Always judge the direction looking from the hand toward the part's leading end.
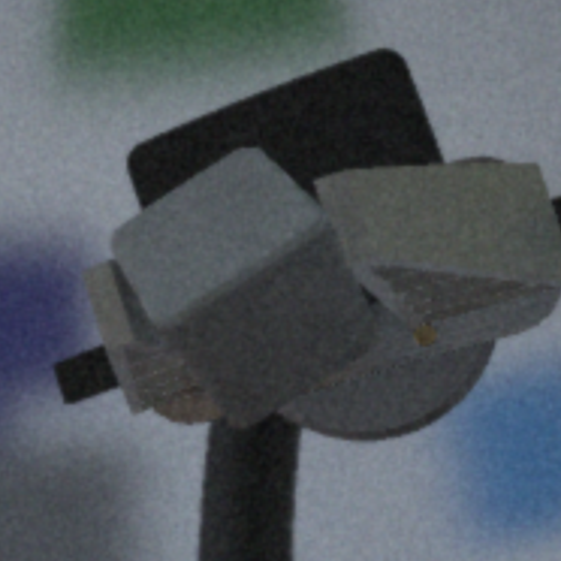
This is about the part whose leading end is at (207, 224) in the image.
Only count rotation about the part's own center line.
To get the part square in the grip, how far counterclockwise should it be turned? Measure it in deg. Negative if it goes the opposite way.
22
